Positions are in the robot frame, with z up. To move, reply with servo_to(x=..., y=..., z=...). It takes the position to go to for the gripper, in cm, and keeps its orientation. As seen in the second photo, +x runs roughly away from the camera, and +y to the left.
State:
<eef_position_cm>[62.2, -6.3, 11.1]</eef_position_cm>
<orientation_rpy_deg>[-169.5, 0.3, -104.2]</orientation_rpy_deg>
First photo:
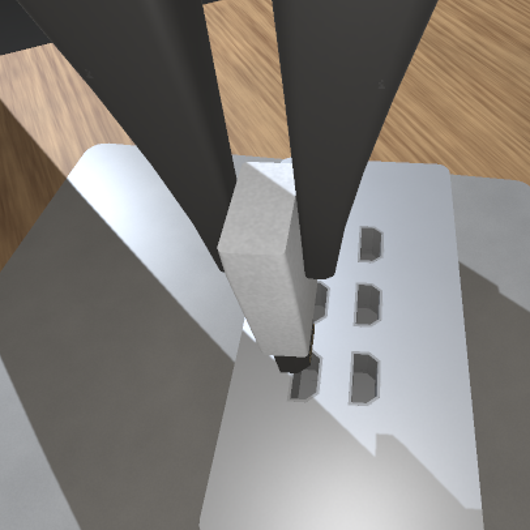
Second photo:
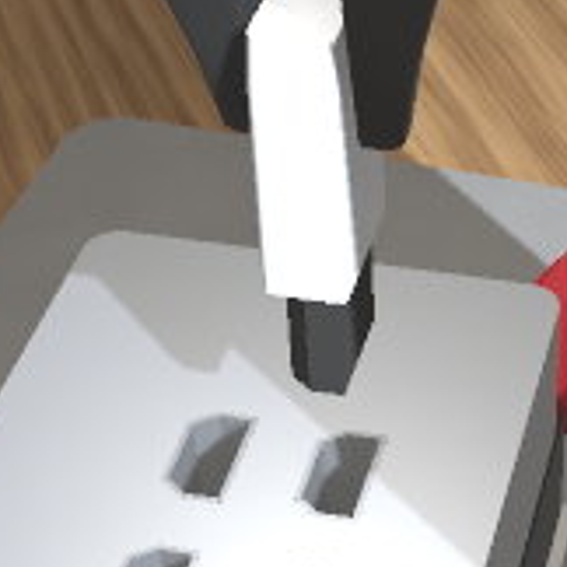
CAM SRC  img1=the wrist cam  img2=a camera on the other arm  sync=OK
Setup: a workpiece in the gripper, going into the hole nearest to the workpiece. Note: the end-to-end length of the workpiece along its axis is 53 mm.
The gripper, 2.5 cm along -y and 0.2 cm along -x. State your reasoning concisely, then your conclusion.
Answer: Now at [62.2, -6.3, 11.1]
Move by [-0.2, -2.5, 0.0]
x: 62.2 - 0.2 = 62.0
y: -6.3 - 2.5 = -8.8
z: 11.1 + 0.0 = 11.1
=> servo_to(x=62.0, y=-8.8, z=11.1)
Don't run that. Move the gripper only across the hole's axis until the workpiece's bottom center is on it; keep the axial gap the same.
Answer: servo_to(x=62.2, y=-6.3, z=11.1)
